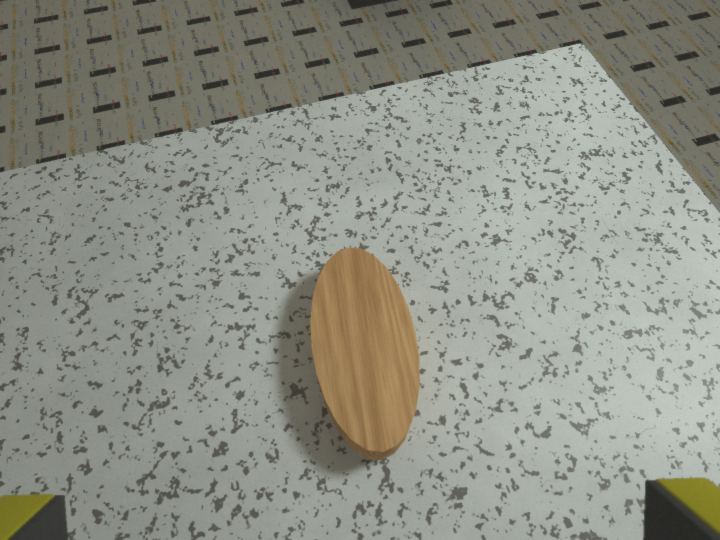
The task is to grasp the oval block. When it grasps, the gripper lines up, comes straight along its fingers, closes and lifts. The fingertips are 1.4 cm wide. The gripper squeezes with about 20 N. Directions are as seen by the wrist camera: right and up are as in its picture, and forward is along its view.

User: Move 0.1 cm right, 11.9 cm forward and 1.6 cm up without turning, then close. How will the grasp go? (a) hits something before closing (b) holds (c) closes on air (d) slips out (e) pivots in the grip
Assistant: b

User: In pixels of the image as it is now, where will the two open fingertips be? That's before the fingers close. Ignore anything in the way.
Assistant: (233, 346) and (489, 340)

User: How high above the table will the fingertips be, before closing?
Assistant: 1.8 cm

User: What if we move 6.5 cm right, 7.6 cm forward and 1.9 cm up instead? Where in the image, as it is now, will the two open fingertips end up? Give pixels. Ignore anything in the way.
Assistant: (396, 357) and (714, 350)
